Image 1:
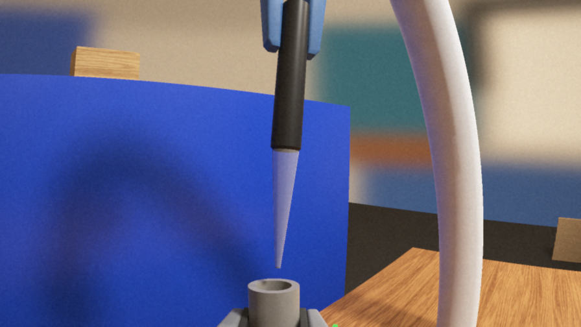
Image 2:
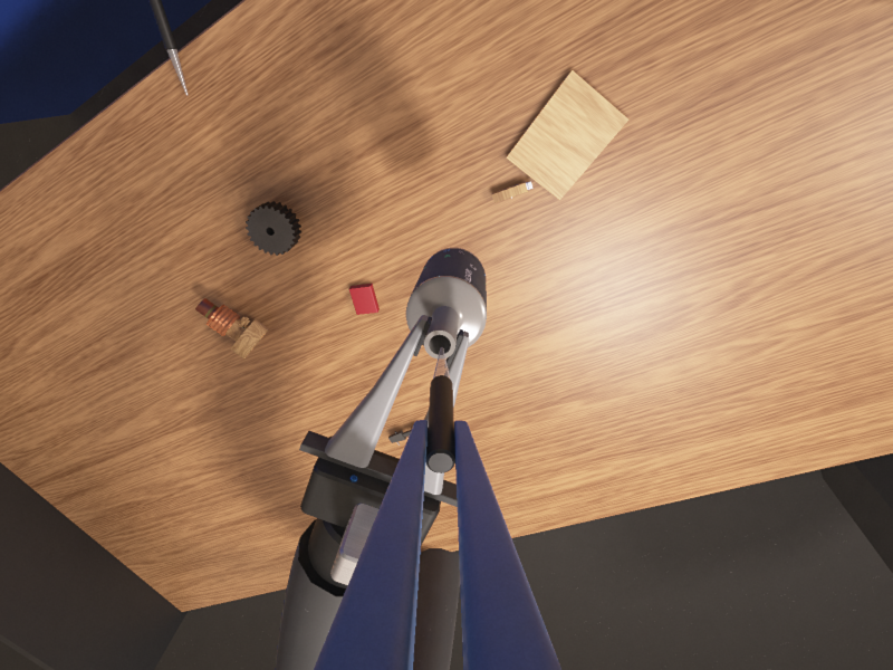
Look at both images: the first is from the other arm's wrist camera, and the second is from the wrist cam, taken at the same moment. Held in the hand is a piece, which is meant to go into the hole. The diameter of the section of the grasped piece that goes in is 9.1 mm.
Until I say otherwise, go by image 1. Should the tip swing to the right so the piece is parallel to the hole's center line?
yes

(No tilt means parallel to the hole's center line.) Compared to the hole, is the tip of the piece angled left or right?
Left.

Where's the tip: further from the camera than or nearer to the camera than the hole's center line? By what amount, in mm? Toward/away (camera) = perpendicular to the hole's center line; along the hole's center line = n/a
further, 1 mm

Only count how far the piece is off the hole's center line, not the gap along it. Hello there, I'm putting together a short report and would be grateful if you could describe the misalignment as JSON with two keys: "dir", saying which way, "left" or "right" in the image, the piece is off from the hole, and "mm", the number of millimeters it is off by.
{"dir": "right", "mm": 1}

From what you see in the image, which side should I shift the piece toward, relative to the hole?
The left

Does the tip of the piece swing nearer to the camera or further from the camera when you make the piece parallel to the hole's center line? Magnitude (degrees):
further, 1.1 degrees

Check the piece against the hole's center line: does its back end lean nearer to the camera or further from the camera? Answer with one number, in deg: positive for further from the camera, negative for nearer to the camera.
+1.1
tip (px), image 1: [277, 267]
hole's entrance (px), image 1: [273, 285]
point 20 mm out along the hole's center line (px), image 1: [272, 227]
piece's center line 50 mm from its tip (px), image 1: [287, 121]
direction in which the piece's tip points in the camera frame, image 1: [-0.07, 0.99, -0.10]
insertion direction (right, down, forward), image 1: [0.01, 1.00, -0.07]
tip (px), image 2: [441, 348]
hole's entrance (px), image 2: [439, 344]
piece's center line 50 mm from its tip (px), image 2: [441, 395]
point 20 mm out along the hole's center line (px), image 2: [436, 360]
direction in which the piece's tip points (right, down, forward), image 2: [0.00, -0.38, 0.93]
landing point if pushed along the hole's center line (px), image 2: [442, 344]
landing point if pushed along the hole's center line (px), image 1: [277, 284]

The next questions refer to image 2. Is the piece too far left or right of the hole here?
right
